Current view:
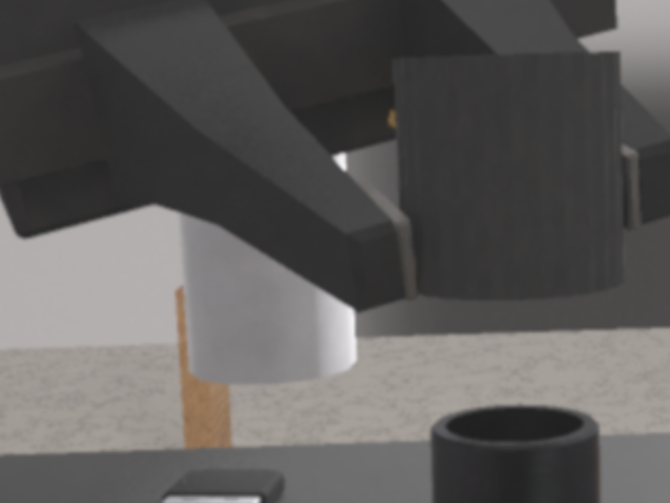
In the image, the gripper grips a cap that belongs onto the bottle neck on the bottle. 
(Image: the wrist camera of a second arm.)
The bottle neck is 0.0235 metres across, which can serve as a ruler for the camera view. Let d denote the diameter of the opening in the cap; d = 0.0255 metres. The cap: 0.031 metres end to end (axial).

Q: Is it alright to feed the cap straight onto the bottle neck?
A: Yes. It's lined up and straight, so guide it straight on.

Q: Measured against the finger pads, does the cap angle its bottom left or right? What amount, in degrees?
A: Left, 12°

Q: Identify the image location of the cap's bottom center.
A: (513, 282)

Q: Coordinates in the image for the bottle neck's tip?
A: (514, 423)

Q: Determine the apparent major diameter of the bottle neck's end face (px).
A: 162 px

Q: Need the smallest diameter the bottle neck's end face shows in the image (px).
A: 41 px

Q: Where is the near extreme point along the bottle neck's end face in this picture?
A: (515, 445)

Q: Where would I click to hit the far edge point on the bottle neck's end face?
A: (514, 404)

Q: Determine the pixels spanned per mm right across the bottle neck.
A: 7.2

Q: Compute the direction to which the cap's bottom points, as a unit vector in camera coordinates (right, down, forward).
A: [0.03, 0.99, 0.15]

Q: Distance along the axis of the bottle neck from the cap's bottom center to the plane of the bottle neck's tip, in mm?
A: 19.8 mm

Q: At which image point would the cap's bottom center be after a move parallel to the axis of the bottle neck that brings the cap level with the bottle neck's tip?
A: (516, 423)
